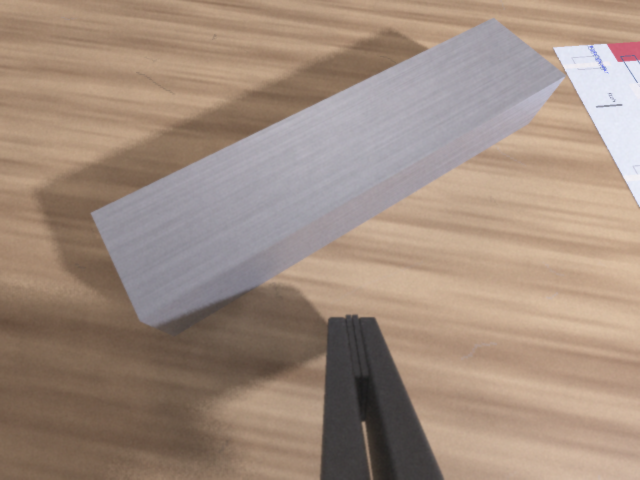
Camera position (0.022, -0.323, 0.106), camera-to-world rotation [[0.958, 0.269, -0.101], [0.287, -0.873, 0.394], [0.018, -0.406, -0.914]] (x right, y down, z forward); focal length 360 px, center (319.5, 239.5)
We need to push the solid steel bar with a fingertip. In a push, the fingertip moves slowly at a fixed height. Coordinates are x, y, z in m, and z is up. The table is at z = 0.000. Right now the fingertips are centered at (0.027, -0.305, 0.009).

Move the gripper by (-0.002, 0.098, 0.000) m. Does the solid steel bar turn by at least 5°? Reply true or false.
true
